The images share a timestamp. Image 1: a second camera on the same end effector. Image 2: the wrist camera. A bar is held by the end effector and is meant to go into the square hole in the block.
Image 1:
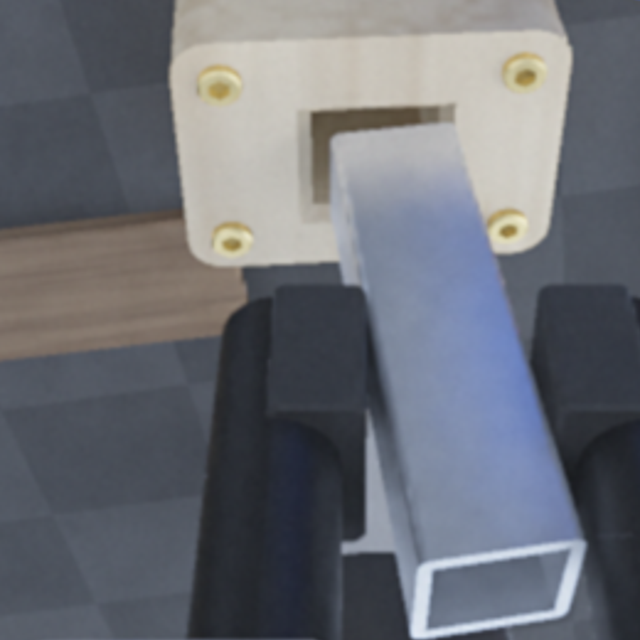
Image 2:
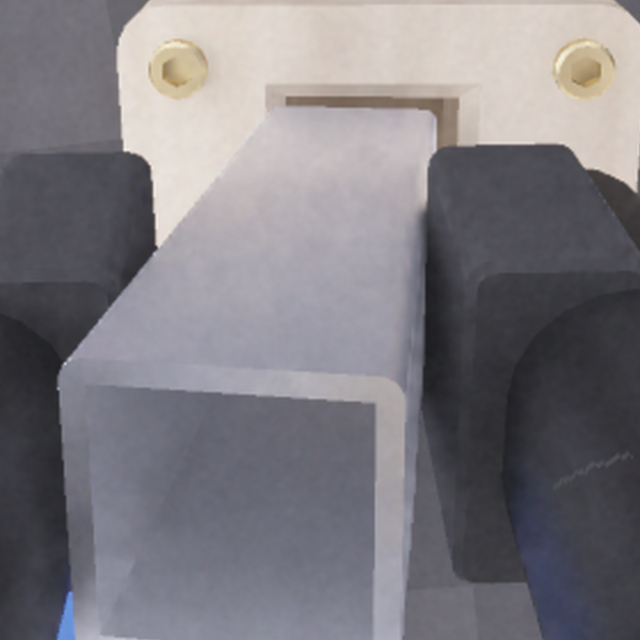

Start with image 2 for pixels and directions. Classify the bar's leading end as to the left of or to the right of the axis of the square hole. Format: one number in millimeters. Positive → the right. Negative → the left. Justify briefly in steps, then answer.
Tip at [350, 190], square hole at [371, 184]
Gap along the axis ≈ 1.3 mm
Pushed straight in, it lands at [350, 184]
Its miss has a component of 20.7 px to the left
Scale that way ≈ 11.05 px/mm
Offset = 20.7 / 11.05 = 1.9 mm
Answer: -1.9

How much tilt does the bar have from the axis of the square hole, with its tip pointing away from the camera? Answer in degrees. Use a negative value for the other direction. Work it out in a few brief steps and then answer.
Tip at [350, 190]
50 mm back along its center line: [241, 496]
If it were straight, that would be at [339, 574]
The difference has a component of 70.4 px nearer to the camera
At about 18.2 px/mm, that's 70.4 / 18.2 = 3.9 mm
Its rear end leans asin(3.9 / 50) = 4° that way, so its tip points further from the camera
Answer: +4

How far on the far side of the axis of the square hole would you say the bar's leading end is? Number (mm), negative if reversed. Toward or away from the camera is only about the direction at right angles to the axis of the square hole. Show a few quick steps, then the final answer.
Image 2: tip at [350, 190], square hole at [371, 184]
Image 1: tip at [391, 172], square hole at [375, 165]
Let g be the gap along the axis, d the offset away from image 2's camera, and s the offset to the right in image 2
s ≈ -1.9 mm
In image 2 it looks 0.4 mm out along the axis: 0.35 g + 0.94 d + 0.03 s = 0.4
In image 1 it looks 1.0 mm out along the axis: 0.68 g - 0.73 d - 0.08 s = 1.0
Solving: g = 1.3 mm, d = 0.0 mm
Answer: 0.0

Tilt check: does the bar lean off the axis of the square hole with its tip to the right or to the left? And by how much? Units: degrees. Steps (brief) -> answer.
Tip at [350, 190]
50 mm back along its center line: [241, 496]
If it were straight, that would be at [339, 574]
The difference has a component of 97.6 px to the left
At about 21.68 px/mm, that's 97.6 / 21.68 = 4.5 mm
Its rear end leans asin(4.5 / 50) = 5° that way, so its tip points to the right
Answer: 5° right

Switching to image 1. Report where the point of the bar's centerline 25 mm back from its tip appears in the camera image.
[434, 342]

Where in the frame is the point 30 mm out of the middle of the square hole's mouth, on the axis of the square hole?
[399, 361]

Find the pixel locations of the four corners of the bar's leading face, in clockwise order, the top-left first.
[330, 135], [456, 121], [448, 206], [330, 219]

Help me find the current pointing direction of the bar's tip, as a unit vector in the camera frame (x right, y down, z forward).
[-0.16, -0.67, 0.73]

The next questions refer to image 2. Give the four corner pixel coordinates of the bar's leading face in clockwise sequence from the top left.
[267, 105], [437, 110], [432, 273], [269, 265]

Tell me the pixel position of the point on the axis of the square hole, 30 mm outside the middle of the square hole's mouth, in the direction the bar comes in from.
[375, 348]

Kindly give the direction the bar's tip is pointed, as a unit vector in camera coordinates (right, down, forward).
[0.15, -0.24, 0.96]

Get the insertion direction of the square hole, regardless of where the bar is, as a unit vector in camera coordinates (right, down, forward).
[0.06, -0.32, 0.95]

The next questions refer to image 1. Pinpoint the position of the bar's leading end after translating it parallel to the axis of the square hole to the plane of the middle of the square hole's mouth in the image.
[390, 164]
